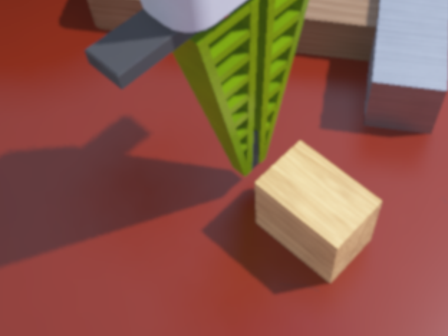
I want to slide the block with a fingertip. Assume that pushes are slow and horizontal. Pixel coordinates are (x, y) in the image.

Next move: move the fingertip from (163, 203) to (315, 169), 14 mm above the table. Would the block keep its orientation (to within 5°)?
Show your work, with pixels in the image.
In the image, it goes mostly right.
The center of mass is at (315, 212).
The push's line passes above the center of mass.
Pushing right, above the center of mass, turns it clockwise.
Answer: No.
